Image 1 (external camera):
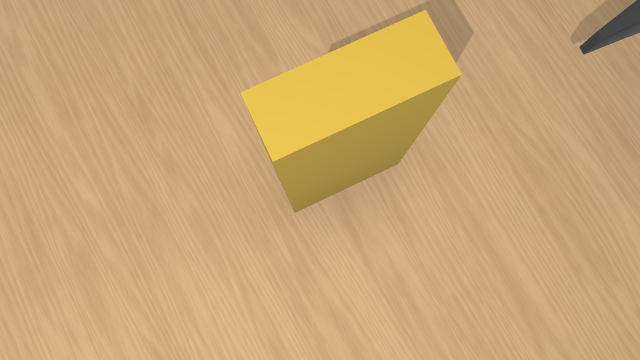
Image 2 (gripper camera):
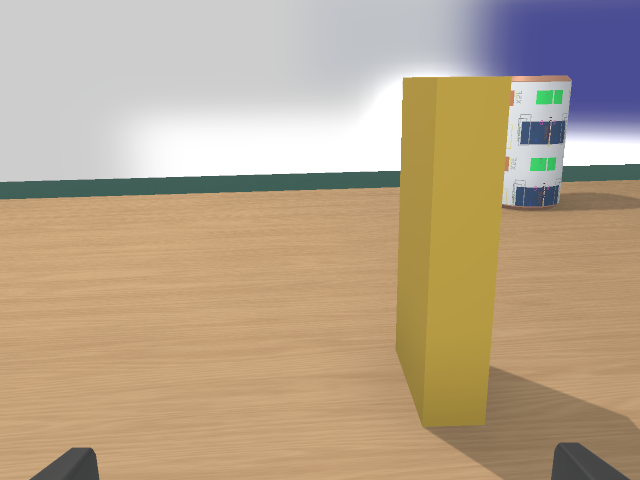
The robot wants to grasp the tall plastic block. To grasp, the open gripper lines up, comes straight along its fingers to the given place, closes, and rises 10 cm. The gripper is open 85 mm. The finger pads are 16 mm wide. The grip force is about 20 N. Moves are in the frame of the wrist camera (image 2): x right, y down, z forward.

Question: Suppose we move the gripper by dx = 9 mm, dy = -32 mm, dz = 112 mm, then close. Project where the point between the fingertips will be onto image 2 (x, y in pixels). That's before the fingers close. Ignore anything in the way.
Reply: (346, 273)

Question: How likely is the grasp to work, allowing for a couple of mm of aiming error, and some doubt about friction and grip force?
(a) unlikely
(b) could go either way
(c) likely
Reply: a

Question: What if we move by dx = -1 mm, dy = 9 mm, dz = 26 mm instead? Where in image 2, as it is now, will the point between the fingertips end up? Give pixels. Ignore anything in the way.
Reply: (319, 471)

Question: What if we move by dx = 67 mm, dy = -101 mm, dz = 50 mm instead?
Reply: (566, 38)

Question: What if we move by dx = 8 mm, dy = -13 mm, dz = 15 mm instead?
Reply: (361, 391)

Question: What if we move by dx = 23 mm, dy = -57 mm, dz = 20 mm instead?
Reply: (427, 187)
